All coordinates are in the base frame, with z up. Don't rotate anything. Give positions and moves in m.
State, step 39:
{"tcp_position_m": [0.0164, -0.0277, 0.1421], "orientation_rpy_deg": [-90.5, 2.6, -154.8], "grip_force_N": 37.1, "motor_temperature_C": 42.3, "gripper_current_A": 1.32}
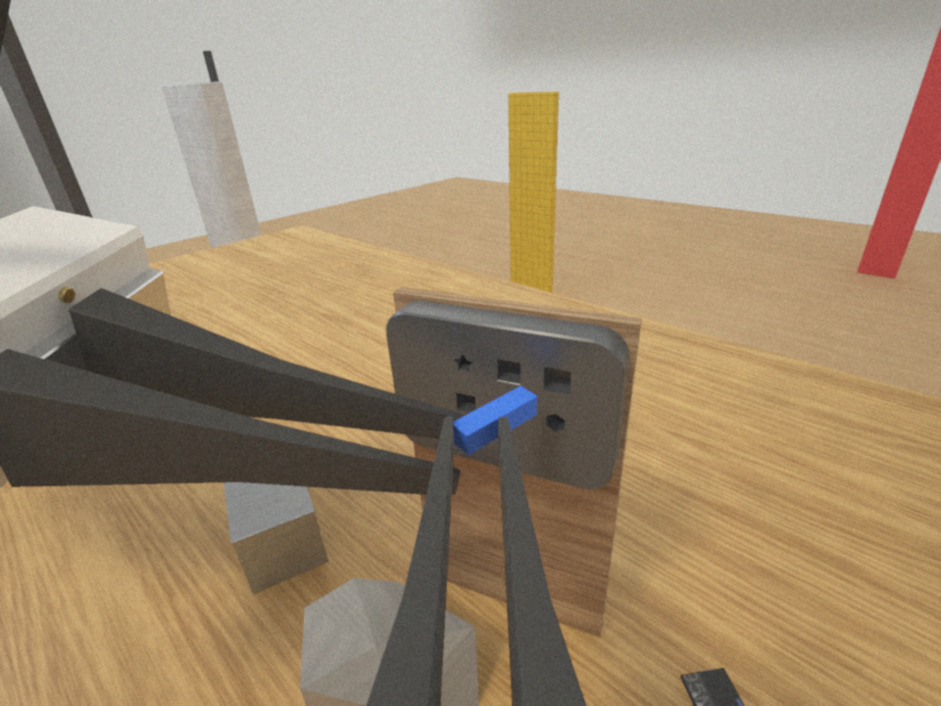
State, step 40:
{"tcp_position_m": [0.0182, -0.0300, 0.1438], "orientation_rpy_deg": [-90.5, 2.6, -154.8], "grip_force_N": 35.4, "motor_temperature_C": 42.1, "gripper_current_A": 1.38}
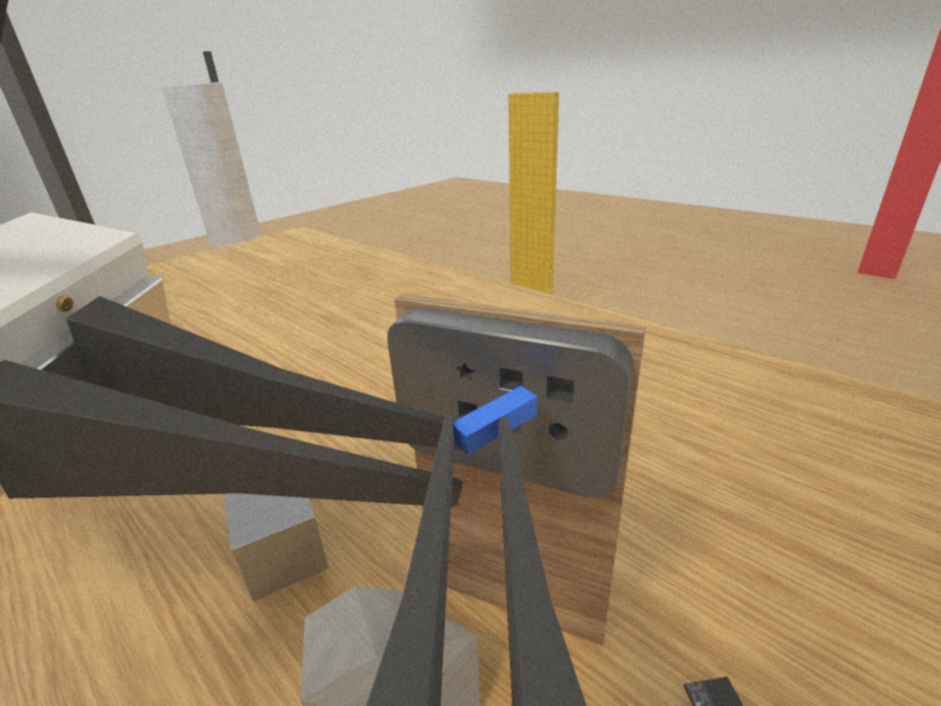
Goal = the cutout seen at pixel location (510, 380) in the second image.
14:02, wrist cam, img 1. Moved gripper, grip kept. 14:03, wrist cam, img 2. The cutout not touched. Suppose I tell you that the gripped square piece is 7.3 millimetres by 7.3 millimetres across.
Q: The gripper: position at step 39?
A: [0.0164, -0.0277, 0.1421]
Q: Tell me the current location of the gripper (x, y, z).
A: [0.0182, -0.0300, 0.1438]
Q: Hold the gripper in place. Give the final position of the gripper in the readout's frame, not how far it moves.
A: [0.0182, -0.0300, 0.1438]
